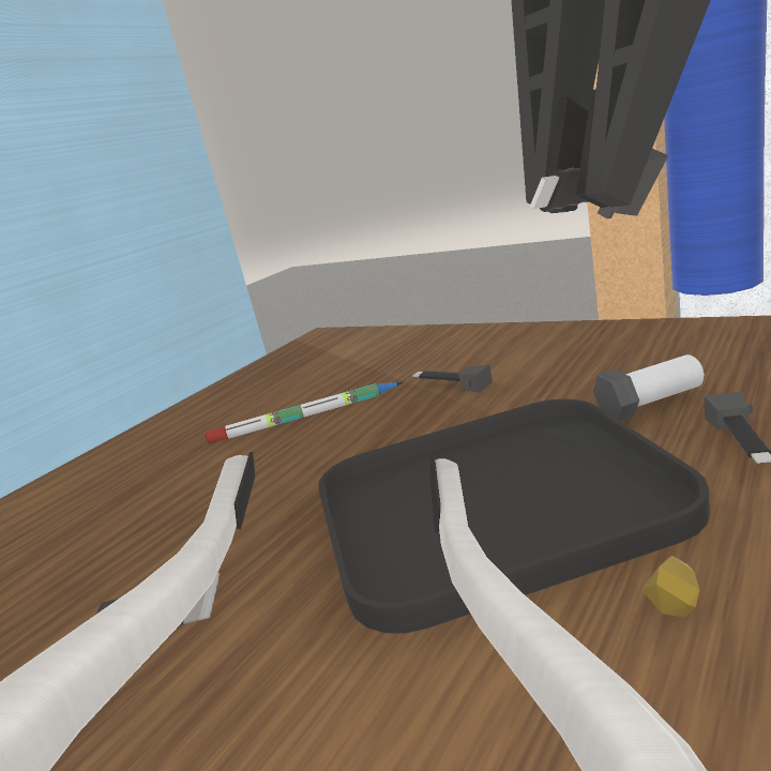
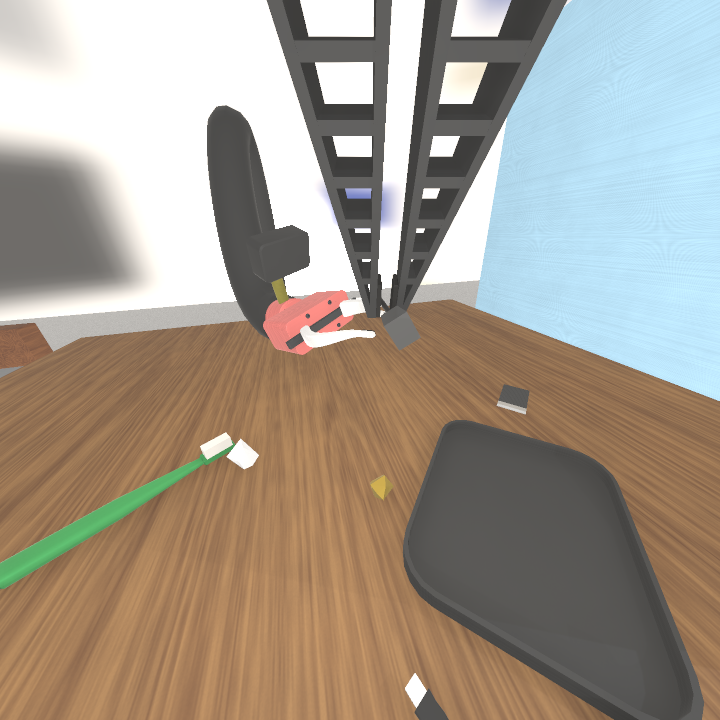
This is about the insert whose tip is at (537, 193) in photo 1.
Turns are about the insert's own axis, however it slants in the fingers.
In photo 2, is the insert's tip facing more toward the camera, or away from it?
Away
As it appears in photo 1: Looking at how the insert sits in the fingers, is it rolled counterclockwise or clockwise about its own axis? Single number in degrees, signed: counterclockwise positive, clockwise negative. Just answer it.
-31.1
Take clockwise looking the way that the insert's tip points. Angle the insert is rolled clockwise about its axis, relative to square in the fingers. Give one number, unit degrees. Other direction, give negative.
-31.1
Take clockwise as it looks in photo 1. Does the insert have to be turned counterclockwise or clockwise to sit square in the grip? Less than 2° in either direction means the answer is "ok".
Counterclockwise
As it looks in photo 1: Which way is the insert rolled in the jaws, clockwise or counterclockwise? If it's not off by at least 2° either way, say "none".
Clockwise
